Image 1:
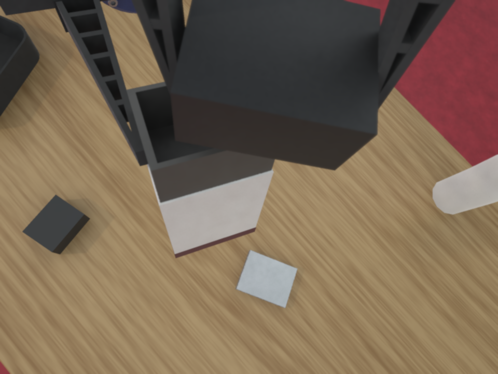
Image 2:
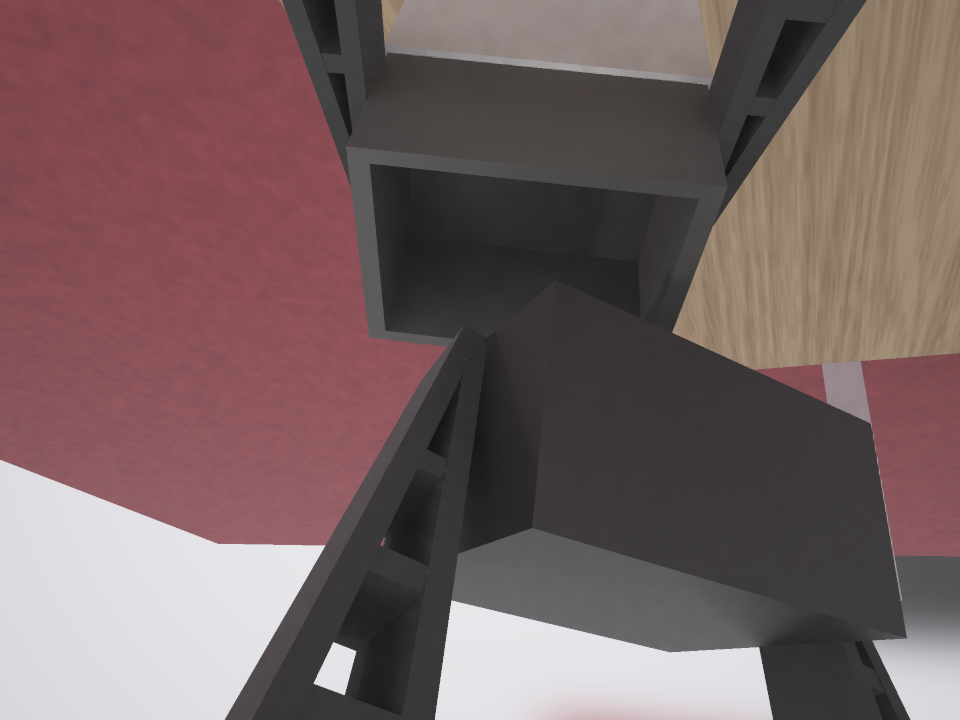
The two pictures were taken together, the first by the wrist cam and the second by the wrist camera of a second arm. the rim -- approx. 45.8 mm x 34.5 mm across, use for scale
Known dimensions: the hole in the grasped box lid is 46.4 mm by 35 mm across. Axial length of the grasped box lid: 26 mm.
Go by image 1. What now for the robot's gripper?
Tilt the grasped box lid's back end 4.0 degrees left and 9.9 degrees away from the camera, pivoting on its leading end. Turn it 27.4 degrees counterclockwise, as seen from its back end. Shift the grasped box lid 20 mm left and 4 mm away from the camera. Then slide it straight on.

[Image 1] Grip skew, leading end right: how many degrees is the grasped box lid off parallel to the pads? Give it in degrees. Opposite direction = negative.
-9.1

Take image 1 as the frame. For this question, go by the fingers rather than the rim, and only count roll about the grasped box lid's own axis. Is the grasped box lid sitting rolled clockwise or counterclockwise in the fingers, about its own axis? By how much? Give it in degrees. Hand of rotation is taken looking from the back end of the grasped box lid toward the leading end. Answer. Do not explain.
0.9 degrees clockwise
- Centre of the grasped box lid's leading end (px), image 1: [264, 101]
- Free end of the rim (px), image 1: [203, 112]
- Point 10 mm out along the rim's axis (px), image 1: [203, 92]
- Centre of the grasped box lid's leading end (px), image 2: [626, 409]
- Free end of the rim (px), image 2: [521, 273]
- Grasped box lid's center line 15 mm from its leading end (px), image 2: [623, 515]
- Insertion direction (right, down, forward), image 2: [0.12, -0.75, 0.65]
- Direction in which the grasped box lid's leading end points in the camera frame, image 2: [0.13, -0.86, 0.49]
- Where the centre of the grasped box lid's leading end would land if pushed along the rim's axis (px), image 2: [624, 341]
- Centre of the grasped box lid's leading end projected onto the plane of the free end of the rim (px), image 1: [259, 126]

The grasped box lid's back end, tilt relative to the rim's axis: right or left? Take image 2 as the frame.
Left

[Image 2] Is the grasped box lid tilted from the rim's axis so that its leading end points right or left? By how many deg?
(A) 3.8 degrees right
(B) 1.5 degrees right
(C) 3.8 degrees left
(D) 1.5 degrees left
B
